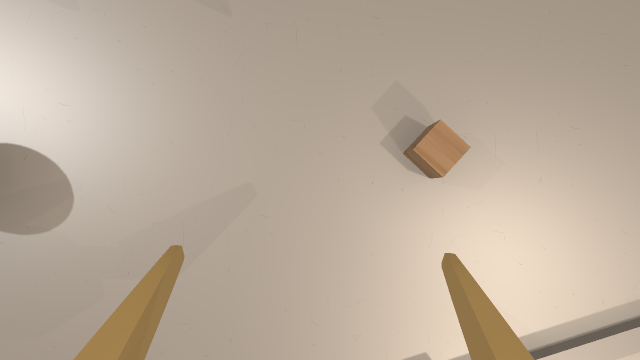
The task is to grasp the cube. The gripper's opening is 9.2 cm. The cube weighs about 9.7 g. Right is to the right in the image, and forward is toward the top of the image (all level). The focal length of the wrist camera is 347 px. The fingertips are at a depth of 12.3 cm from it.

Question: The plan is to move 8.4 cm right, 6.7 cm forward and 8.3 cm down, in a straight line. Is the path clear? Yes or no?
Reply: Yes
